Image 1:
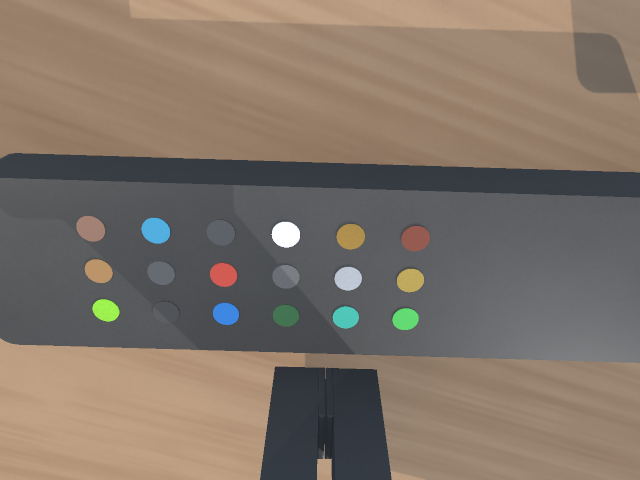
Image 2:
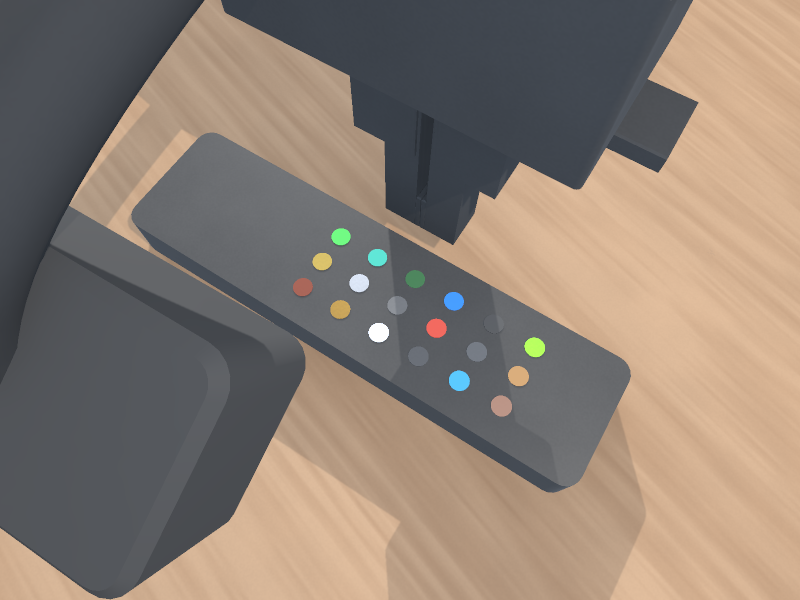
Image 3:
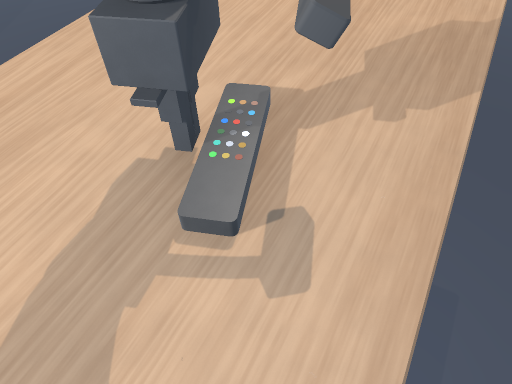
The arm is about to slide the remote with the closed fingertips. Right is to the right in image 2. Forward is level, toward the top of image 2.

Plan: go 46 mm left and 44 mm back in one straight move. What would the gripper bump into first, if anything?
The remote
